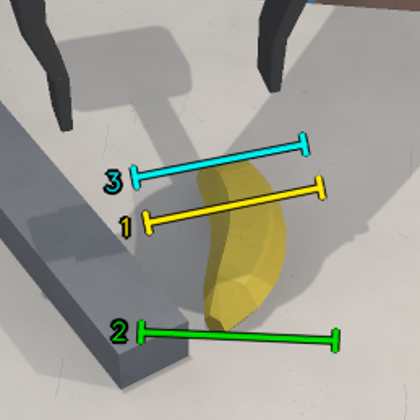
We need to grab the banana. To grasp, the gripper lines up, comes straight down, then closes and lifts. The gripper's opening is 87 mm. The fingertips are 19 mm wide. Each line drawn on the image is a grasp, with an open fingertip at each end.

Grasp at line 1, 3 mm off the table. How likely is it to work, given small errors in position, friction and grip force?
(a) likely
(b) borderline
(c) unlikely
a
